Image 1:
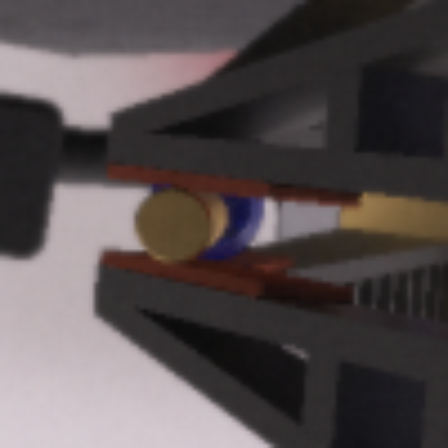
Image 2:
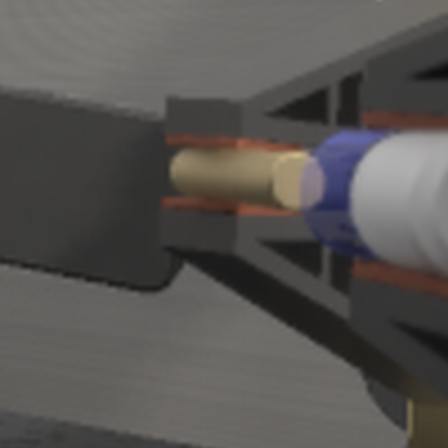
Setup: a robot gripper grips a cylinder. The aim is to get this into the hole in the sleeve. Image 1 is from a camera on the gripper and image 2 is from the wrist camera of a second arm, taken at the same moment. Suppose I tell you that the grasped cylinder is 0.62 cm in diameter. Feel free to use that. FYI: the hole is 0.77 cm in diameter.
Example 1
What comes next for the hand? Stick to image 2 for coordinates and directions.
It's lined up and straight, so guide it straight in.
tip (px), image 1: (194, 214)
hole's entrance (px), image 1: (205, 207)
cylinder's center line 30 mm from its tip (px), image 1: (175, 223)
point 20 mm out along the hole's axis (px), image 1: (195, 211)
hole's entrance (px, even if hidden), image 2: (358, 193)
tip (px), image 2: (298, 182)
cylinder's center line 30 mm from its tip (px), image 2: (202, 173)
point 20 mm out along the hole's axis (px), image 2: (278, 185)
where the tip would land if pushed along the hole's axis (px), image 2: (355, 188)
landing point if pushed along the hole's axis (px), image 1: (201, 211)
